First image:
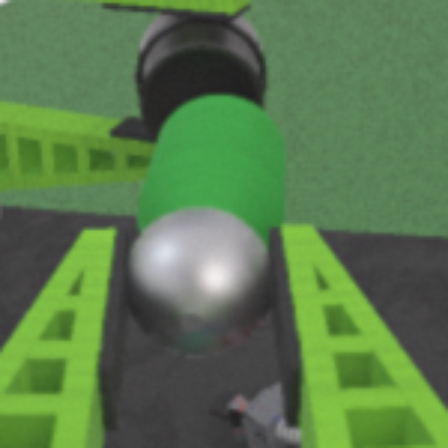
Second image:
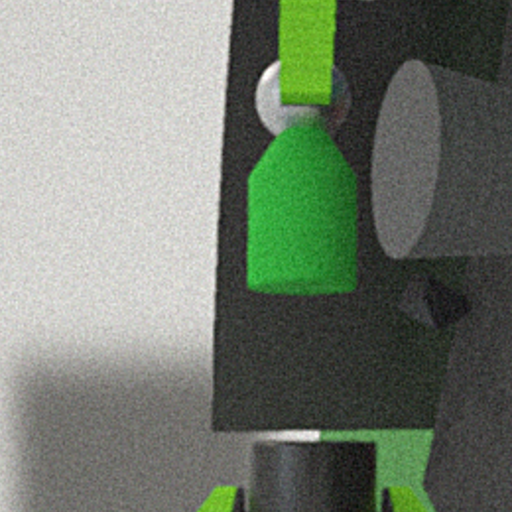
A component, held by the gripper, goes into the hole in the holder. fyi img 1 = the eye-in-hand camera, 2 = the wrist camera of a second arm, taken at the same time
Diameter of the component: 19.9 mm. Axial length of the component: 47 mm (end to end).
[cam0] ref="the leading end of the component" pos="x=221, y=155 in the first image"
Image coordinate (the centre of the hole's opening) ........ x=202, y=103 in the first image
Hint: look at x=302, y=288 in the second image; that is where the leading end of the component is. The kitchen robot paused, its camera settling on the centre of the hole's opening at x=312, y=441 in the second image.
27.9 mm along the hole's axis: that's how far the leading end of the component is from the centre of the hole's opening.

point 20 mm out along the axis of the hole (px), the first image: x=203, y=146
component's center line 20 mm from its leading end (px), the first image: x=211, y=214
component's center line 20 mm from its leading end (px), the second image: x=302, y=184
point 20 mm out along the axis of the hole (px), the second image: x=312, y=328
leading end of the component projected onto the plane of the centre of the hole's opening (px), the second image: x=302, y=440
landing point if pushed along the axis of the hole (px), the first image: x=216, y=93
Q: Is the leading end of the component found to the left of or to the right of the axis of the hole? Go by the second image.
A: left
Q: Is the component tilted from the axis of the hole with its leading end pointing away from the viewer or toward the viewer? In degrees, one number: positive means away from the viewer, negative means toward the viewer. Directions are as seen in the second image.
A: 6
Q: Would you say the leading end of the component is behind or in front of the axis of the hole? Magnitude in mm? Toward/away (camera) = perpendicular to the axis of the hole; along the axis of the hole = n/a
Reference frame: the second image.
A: 2.7 mm behind
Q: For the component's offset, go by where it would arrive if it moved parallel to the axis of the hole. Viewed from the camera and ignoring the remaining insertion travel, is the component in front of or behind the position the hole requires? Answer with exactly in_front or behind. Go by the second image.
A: behind
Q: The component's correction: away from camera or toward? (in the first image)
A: Away from the camera.
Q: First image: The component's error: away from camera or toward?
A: Toward the camera.
